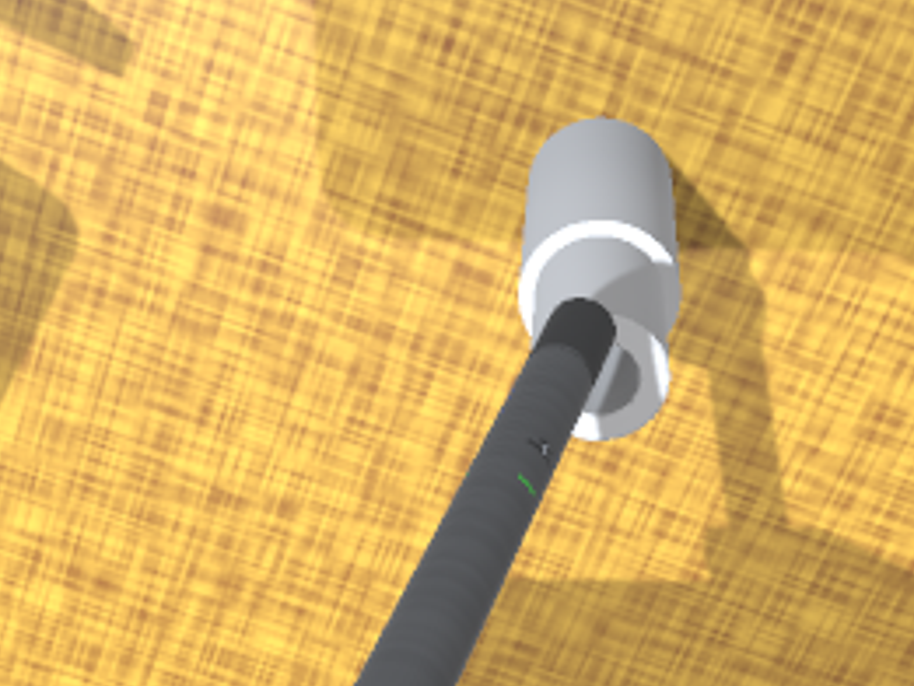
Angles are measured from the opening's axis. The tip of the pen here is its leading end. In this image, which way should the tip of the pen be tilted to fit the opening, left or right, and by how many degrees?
Left, 11 degrees
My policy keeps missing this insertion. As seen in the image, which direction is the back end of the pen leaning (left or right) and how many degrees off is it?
Left, 11 degrees
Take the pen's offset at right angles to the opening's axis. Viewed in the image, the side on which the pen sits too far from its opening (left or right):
Left
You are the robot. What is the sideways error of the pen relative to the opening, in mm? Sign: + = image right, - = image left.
-1.8 mm
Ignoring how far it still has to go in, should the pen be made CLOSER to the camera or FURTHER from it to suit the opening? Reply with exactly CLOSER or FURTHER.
FURTHER
